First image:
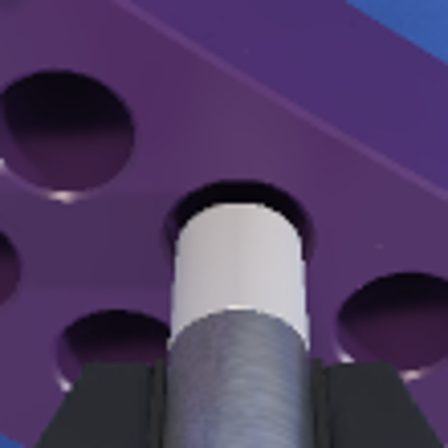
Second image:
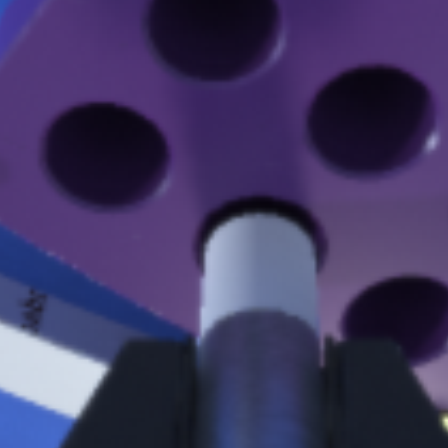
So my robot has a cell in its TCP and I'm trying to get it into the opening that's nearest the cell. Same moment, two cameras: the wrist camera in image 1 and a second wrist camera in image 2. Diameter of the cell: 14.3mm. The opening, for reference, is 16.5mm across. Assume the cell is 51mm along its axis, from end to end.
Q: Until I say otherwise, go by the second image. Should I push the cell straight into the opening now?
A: Yes. It's lined up and straight, so slide it straight in.
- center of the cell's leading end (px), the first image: (239, 250)
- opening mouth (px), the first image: (238, 240)
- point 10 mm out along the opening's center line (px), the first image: (238, 289)
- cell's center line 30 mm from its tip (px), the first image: (239, 417)
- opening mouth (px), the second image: (260, 248)
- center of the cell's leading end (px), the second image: (259, 255)
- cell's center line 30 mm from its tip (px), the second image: (260, 402)
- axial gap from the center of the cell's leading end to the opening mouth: 1.8 mm
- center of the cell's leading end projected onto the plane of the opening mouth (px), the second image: (259, 247)
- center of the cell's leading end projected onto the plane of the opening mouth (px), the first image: (239, 241)
